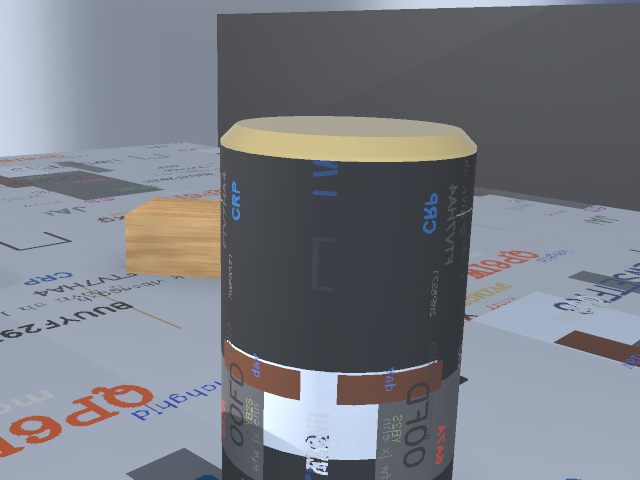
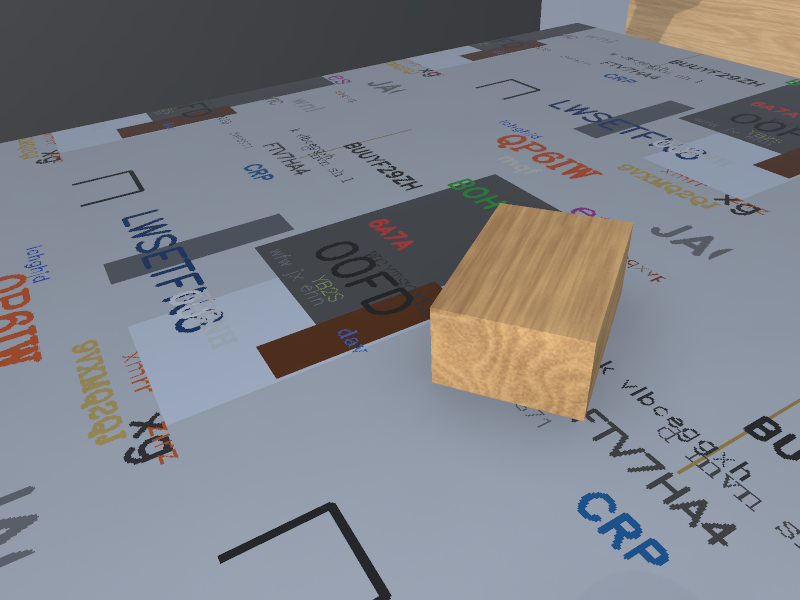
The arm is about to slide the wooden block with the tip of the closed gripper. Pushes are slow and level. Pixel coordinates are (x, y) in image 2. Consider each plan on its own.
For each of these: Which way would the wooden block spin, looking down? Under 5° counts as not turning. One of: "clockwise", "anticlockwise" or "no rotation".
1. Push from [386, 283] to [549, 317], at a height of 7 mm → clockwise
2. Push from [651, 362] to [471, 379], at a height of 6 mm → clockwise
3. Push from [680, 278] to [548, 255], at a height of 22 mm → anticlockwise
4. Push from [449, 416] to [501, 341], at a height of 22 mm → no rotation
